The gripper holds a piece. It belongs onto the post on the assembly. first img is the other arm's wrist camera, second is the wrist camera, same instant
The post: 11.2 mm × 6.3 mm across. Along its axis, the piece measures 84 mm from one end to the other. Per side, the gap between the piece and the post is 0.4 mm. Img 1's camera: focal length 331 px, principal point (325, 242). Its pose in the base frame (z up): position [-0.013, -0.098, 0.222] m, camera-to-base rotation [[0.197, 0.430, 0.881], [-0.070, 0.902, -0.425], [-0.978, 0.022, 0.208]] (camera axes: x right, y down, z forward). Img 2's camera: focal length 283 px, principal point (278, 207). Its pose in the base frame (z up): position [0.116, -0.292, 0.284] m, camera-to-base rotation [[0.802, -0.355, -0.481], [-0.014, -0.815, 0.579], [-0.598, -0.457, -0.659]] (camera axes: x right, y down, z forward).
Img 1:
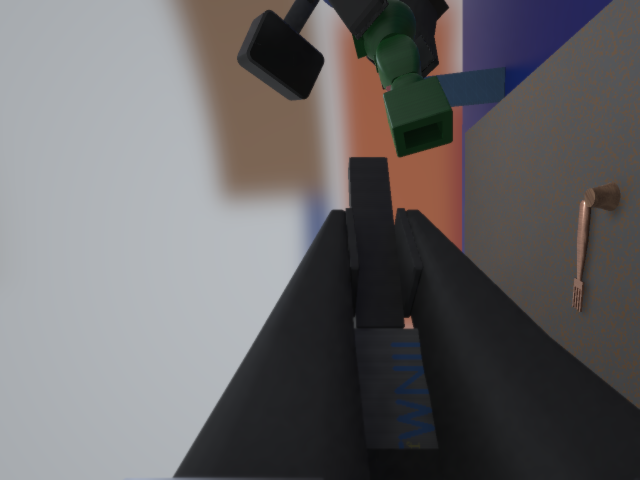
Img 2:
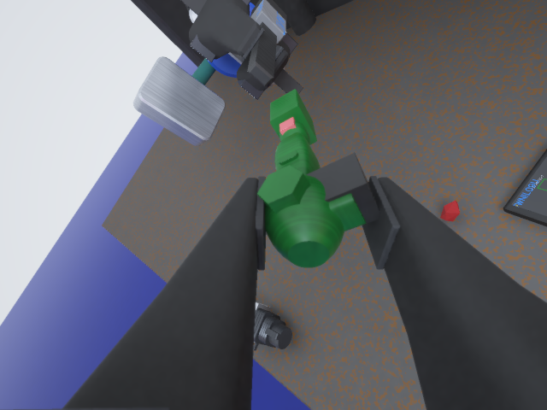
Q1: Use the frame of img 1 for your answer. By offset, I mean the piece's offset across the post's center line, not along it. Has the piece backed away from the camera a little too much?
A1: Yes
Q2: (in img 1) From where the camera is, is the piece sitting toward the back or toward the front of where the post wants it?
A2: back
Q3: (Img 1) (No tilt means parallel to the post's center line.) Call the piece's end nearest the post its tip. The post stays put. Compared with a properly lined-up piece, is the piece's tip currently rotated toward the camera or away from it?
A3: The tip is rotated 7° toward the camera.
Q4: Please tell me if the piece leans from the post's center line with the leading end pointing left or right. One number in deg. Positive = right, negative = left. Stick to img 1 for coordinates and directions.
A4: 6
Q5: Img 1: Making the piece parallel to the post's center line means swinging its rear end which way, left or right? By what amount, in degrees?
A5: Right, 6°
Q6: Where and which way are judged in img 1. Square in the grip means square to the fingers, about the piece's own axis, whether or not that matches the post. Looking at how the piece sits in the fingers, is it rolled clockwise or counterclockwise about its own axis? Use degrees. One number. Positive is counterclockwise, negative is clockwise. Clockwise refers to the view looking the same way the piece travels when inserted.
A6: 30
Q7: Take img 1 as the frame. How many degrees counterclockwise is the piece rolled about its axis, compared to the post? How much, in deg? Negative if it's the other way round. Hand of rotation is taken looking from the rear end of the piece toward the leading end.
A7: -18
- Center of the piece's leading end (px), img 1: (423, 135)
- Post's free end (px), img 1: (366, 161)
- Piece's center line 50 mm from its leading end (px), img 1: (395, 56)
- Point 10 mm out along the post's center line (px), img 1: (365, 136)
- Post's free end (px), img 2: (260, 75)
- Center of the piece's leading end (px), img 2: (291, 112)
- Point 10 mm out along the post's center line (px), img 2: (258, 86)
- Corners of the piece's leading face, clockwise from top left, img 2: (269, 103), (295, 88), (313, 121), (288, 134)
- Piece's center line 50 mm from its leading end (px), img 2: (299, 175)
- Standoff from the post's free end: 11.9 mm
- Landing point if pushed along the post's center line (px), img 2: (291, 99)
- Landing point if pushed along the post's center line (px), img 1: (428, 164)
